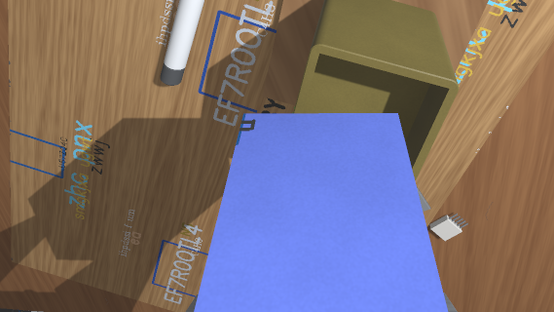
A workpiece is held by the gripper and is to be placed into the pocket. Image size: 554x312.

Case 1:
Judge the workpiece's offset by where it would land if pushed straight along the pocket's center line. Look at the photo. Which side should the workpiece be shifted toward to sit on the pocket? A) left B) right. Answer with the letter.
B
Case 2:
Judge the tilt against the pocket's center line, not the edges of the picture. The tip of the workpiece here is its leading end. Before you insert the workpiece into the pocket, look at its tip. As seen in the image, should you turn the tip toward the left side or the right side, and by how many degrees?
The right side, 6 degrees
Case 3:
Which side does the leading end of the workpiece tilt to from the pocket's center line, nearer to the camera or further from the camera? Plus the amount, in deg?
2° nearer
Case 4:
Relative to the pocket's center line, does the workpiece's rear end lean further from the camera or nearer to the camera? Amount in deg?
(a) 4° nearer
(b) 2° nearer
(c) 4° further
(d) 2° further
d
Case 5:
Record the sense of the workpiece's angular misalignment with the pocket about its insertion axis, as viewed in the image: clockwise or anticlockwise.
anticlockwise
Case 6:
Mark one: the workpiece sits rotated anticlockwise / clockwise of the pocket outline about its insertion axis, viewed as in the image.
anticlockwise
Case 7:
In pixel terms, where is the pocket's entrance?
(365, 123)
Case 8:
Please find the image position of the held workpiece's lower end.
(320, 170)
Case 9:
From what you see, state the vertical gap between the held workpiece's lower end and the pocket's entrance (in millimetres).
26.1
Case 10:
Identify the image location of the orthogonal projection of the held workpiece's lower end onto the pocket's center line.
(363, 174)
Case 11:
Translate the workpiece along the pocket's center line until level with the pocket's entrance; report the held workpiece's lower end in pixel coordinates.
(328, 119)
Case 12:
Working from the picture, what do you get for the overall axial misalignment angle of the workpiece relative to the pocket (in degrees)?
7
